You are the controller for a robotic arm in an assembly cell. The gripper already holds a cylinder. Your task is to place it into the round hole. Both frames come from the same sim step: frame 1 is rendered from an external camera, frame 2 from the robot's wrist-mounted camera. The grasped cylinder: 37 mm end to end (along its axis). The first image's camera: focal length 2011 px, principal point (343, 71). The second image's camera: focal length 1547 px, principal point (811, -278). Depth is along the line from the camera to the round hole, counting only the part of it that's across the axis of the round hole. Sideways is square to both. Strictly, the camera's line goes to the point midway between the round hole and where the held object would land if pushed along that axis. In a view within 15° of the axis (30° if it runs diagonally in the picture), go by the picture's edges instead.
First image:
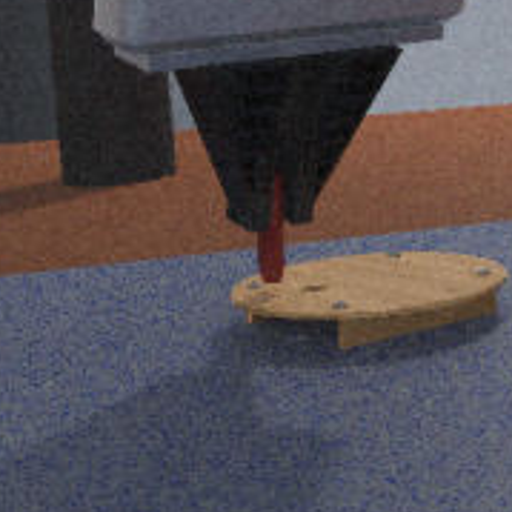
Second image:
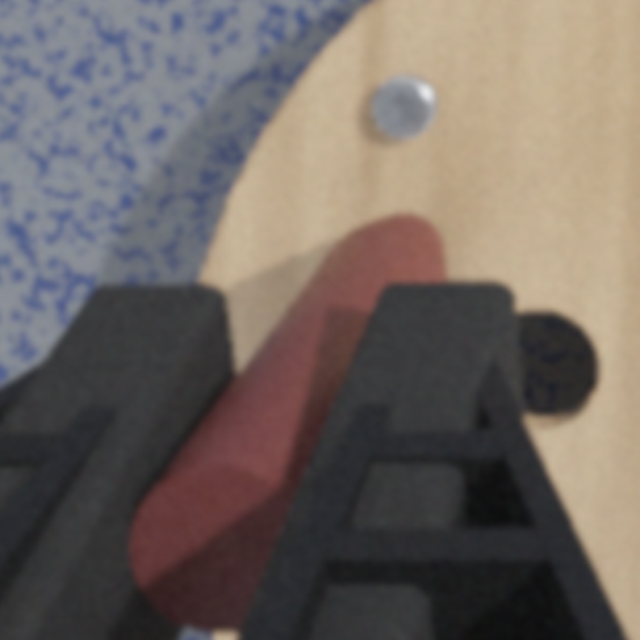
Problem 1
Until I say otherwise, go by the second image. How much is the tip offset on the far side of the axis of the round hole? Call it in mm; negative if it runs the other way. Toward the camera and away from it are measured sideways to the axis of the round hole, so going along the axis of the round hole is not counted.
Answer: -3.8

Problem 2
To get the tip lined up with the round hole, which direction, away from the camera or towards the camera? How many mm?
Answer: Away, 3.8 mm

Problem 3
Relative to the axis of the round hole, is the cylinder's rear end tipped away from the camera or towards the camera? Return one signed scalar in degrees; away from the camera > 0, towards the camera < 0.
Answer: 1

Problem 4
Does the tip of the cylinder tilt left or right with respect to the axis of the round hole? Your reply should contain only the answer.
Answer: Left

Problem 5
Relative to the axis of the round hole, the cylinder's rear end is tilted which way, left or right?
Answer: Right
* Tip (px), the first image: (272, 281)
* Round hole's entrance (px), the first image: (313, 288)
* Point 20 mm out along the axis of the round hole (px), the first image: (308, 230)
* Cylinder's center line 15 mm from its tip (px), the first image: (270, 238)
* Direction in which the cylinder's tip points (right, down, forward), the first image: [0.03, 0.99, 0.12]
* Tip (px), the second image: (404, 251)
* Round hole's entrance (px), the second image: (539, 368)
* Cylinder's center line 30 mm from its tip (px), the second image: (267, 471)
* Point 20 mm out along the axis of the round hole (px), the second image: (476, 507)
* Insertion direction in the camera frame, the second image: [0.03, -0.04, 1.00]
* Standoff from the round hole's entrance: 3.0 mm
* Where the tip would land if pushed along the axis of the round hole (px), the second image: (415, 237)
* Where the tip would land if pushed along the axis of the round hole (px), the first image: (273, 290)

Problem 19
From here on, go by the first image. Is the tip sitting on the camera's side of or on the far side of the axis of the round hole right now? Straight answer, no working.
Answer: Far side

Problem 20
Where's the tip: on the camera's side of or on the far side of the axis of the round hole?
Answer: Far side
